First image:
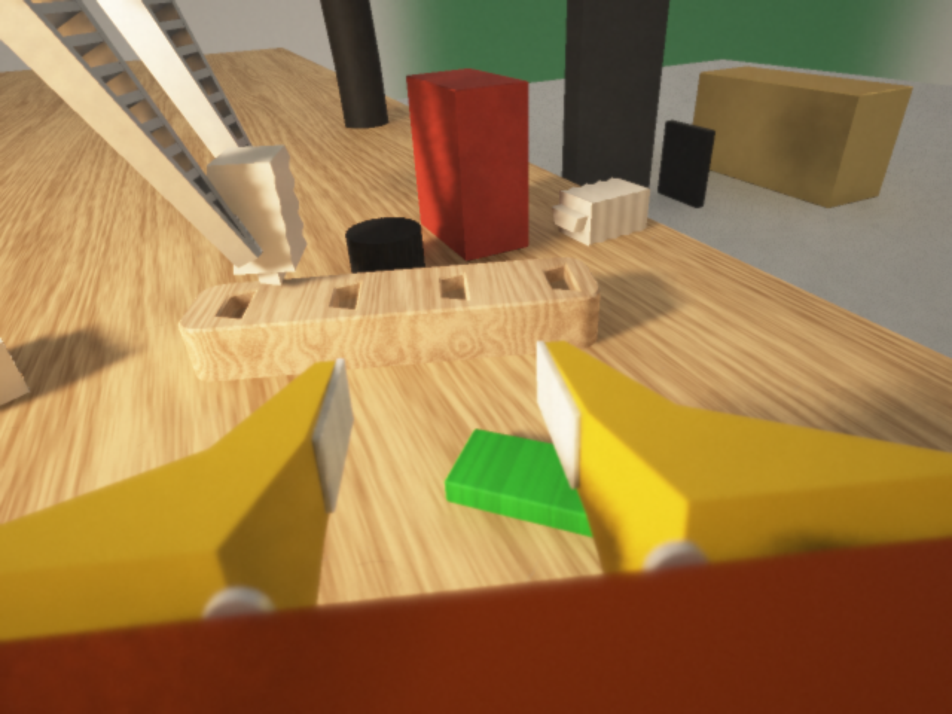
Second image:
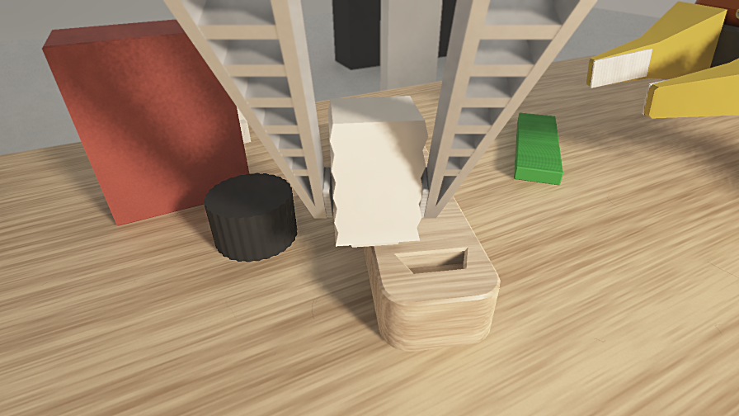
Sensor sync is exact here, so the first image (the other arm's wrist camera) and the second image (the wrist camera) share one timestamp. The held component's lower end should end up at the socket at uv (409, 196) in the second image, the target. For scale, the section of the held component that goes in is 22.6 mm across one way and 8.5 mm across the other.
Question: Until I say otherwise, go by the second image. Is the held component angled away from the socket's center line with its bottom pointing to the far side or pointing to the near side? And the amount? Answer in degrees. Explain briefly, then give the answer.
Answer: Bottom at [373, 238]
30 mm back along its center line: [374, 158]
If it were straight, that would be at [373, 159]
The difference has a component of 0.7 px to the far side
At about 1.53 px/mm, that's 0.7 / 1.53 = 0.5 mm
Its upper end leans asin(0.5 / 30) = 1° that way, so its bottom points to the near side
So: near side, 1 degree
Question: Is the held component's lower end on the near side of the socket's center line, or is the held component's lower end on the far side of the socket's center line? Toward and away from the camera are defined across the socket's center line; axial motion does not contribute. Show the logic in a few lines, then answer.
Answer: The second image: bottom at [373, 238], socket at [409, 196]
The first image: bottom at [275, 273], socket at [345, 294]
Let g be the gap along the axis, d the offset away from the second image's camera, and s the offset to the right in the second image
s ≈ -12.7 mm
In the second image it looks -14.9 mm out along the axis: 0.85 g + 0.53 d + 0.02 s = -14.9
In the first image it looks -24.9 mm across the axis (right is positive): 0.93 d - 0.37 s = -24.9
Solving: g = 2.6 mm, d = -31.8 mm
So: near side
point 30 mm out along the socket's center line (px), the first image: [331, 215]
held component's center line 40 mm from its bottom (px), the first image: [251, 170]
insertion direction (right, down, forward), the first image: [0.05, 0.84, 0.54]
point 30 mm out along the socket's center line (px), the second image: [413, 126]
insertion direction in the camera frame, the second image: [0.01, 0.83, 0.55]
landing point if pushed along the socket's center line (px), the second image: [373, 244]
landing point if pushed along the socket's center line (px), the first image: [277, 279]
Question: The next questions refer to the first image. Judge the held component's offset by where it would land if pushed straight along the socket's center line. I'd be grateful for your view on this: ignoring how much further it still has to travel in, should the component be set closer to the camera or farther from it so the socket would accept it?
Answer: closer
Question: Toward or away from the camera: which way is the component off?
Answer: Away from the camera
